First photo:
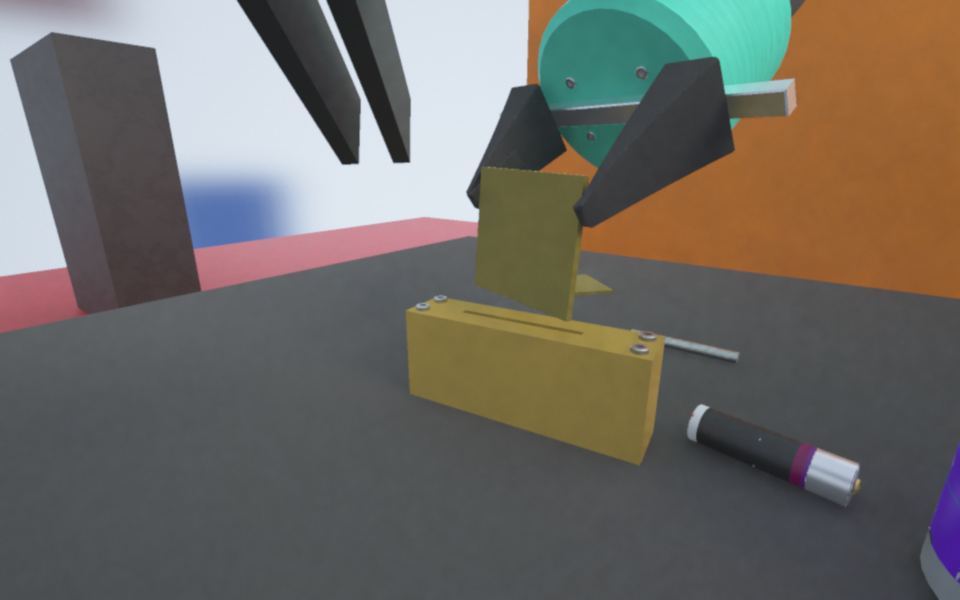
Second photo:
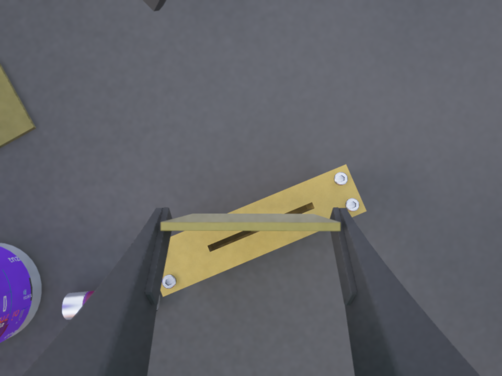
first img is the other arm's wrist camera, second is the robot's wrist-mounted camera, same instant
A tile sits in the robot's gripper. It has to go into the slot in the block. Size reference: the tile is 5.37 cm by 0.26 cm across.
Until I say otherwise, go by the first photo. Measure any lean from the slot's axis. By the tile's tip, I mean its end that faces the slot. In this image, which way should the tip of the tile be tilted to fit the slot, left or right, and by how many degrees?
Right, 3.6 degrees
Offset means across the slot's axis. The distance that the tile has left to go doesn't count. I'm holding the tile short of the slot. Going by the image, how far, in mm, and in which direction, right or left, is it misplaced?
1 mm, left
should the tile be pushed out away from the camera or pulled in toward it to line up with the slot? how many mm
pushed out away from the camera, 7 mm
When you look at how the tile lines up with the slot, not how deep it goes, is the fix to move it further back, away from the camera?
Yes
